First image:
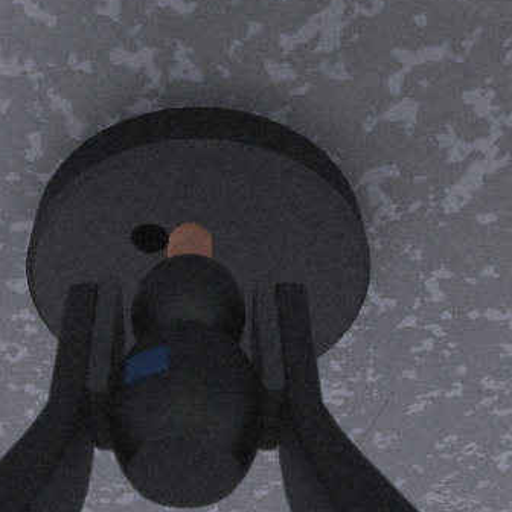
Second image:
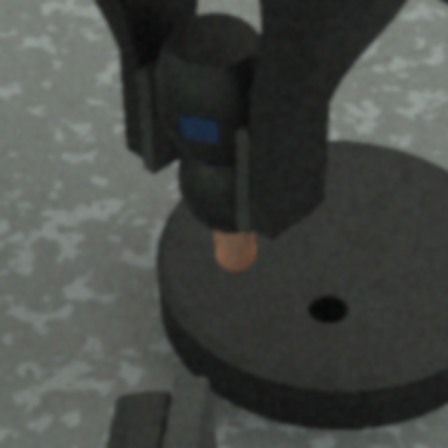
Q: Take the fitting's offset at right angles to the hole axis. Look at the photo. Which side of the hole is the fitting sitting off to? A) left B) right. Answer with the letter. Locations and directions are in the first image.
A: B

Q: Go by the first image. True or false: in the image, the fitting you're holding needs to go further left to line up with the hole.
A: True

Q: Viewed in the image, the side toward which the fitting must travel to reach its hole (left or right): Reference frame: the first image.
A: Left

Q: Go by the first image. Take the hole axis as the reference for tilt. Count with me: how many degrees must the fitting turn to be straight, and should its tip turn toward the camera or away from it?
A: 4 degrees, toward the camera.

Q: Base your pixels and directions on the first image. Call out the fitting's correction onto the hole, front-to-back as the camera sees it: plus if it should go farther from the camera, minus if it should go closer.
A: +13.4 mm

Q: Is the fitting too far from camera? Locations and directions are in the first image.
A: No
